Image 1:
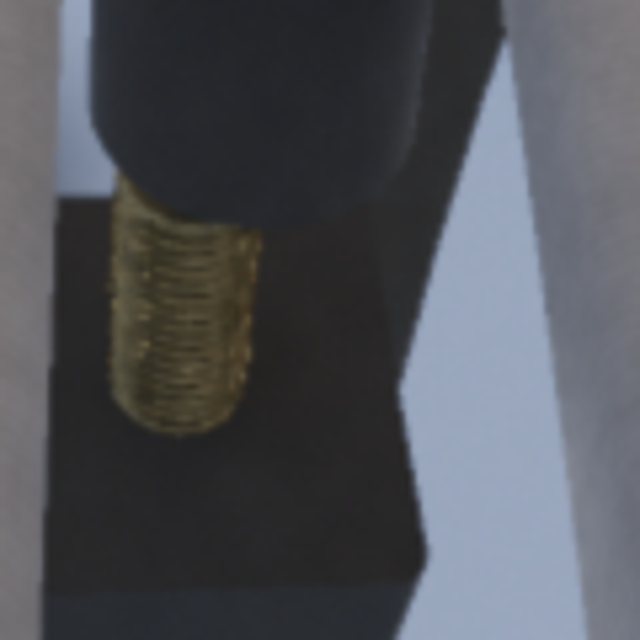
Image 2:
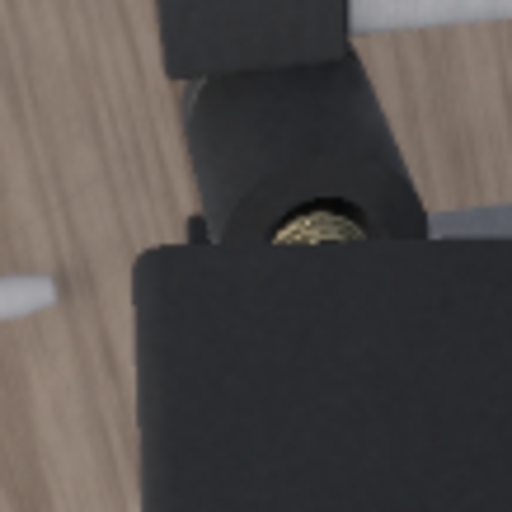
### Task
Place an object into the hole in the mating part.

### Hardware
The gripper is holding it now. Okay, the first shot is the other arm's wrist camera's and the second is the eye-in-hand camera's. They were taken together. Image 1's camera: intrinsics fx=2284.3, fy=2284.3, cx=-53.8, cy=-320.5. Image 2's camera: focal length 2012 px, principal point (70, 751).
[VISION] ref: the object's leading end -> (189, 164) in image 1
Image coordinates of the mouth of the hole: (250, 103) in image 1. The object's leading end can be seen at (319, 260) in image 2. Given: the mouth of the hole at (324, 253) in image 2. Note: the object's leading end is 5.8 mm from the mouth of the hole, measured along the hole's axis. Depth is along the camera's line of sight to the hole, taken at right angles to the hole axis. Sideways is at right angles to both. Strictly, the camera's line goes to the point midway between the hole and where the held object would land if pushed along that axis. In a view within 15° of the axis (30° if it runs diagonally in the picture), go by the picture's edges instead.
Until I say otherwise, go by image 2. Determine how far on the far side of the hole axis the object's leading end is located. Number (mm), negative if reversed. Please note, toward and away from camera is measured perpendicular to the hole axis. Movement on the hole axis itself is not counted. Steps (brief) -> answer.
Image 2: tip at (319, 260), hole at (324, 253)
Image 1: tip at (189, 164), hole at (250, 103)
Let g be the gap along the axis, d the offset away from image 2's camera, and s the offset to the right in image 2
s ≈ -0.5 mm
In image 2 it looks 0.4 mm out along the axis: 0.5 g + 0.87 d = 0.4
In image 1 it looks 3.5 mm out along the axis: 0.7 g + 0.1 d + 0.71 s = 3.5
Solving: g = 5.9 mm, d = -2.9 mm
Answer: -2.9
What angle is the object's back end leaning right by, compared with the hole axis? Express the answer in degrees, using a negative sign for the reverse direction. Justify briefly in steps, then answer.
Tip at (319, 260)
20 mm back along its center line: (331, 412)
If it were straight, that would be at (367, 406)
The difference has a component of 35.8 px left
At about 15.43 px/mm, that's 35.8 / 15.43 = 2.3 mm
Its back end leans asin(2.3 / 20) = 7° that way, so its tip points right
Answer: -7
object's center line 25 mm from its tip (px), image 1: (173, 415)
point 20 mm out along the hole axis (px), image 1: (229, 359)
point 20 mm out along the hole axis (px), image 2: (370, 392)
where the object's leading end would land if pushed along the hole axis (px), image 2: (307, 223)
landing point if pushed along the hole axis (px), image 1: (194, 84)
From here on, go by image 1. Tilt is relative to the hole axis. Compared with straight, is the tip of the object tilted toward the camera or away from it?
The tip is tilted 7° toward the camera.
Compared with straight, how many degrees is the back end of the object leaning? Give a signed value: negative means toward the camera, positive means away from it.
+7°
